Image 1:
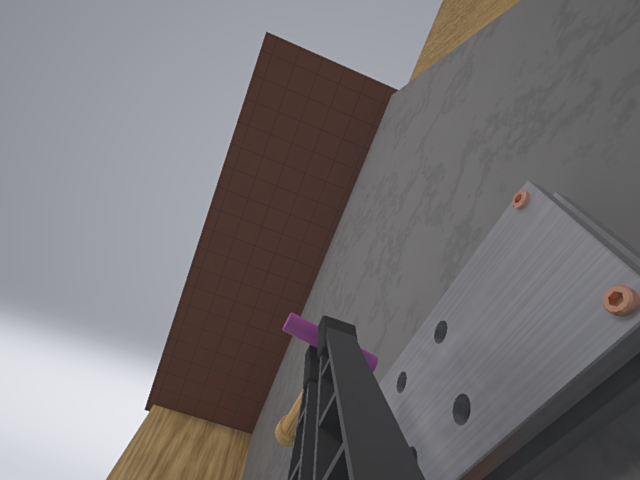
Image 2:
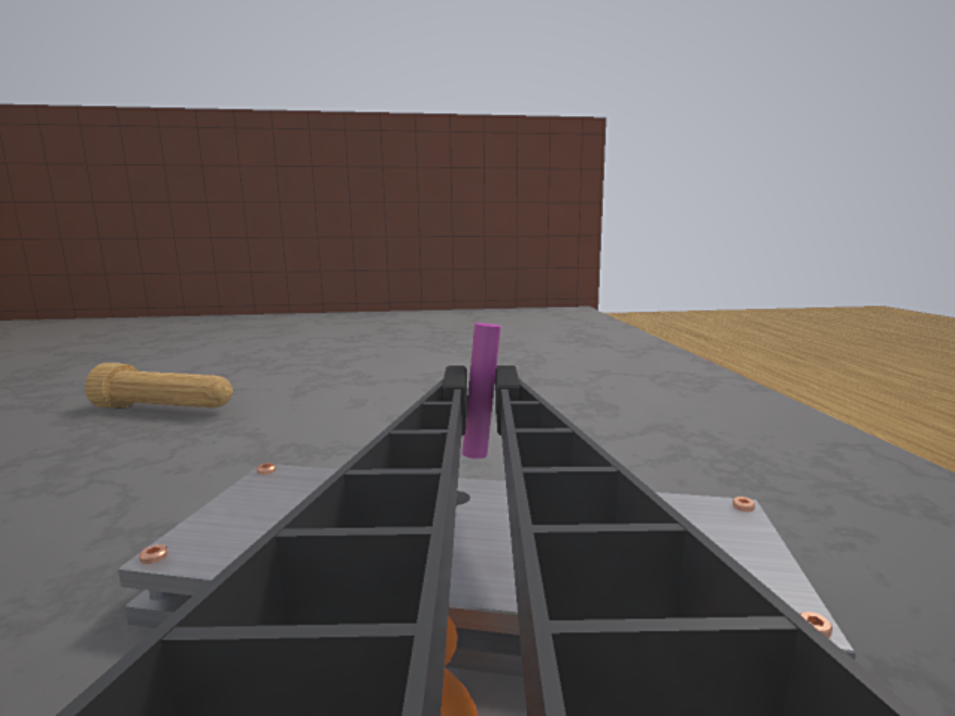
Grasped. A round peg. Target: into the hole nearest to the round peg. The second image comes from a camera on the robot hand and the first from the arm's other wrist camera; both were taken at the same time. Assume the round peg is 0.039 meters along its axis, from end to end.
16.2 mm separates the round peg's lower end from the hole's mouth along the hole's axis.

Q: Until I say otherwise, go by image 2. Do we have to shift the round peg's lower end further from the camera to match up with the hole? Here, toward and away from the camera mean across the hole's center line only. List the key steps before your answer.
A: Image 2: tip at [474, 454], hole at [456, 498]
Image 1: tip at [373, 365], hole at [401, 382]
Let g be the gap along the axis, d the offset away from image 2's camera, and s the offset to the right in image 2
s ≈ 5.9 mm
In image 2 it looks 12.3 mm out along the axis: 0.88 g + 0.48 d - 0.01 s = 12.3
In image 1 it looks -2.6 mm across the axis (down is positive): -0.57 d - 0.82 s = -2.6
Solving: g = 16.2 mm, d = -3.9 mm
Final answer: yes

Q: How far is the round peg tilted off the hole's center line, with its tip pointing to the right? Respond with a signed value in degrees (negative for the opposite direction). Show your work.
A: Tip at [474, 454]
30 mm back along its center line: [484, 355]
If it were straight, that would be at [473, 356]
The difference has a component of 11.7 px to the right
At about 3.48 px/mm, that's 11.7 / 3.48 = 3.4 mm
Its tail end leans asin(3.4 / 30) = 7° that way, so its tip points to the left
Final answer: -7

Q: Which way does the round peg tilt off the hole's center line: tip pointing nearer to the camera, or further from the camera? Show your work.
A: If it were straight, the round peg would be seen about 66° from end-on
It's seen about 71° from end-on
Its tail end leans 71 - 66 = 5° further from the camera, so its tip points nearer to the camera
Final answer: nearer
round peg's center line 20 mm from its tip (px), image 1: [329, 342]
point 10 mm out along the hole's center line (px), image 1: [379, 374]
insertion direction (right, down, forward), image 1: [0.93, 0.35, 0.12]
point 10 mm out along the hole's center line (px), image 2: [455, 468]
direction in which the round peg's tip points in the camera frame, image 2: [-0.10, 0.98, 0.15]
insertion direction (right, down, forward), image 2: [0.01, 0.97, 0.23]
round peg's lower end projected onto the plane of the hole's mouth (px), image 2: [475, 503]
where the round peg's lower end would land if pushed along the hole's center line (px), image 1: [409, 377]

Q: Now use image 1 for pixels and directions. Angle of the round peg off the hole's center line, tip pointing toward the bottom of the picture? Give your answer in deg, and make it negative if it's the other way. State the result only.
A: 8

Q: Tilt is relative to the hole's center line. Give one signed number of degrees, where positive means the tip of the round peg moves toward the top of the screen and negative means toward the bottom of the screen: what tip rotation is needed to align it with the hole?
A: 8

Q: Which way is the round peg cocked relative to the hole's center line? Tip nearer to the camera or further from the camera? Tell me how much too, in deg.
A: 0 degrees

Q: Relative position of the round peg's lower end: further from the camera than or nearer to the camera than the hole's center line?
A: nearer

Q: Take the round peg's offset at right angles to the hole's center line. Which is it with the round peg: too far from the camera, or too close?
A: Too close to the camera, 6.5 mm.
